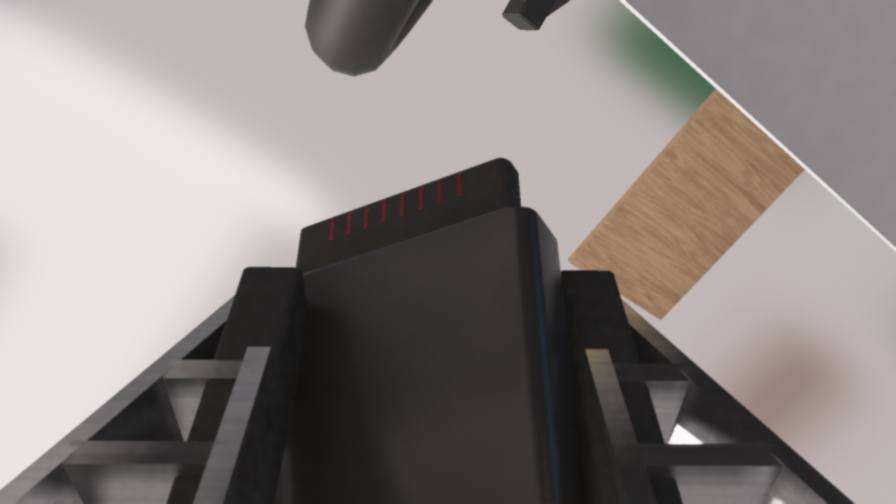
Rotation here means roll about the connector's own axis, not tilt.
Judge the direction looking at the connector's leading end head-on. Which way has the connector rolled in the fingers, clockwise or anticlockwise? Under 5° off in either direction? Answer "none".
clockwise

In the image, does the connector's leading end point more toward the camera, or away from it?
away

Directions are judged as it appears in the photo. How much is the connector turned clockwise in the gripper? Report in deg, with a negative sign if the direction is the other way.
-30.1

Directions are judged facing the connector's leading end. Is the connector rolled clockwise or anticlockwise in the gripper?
clockwise

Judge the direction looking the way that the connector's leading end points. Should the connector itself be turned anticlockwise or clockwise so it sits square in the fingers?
clockwise
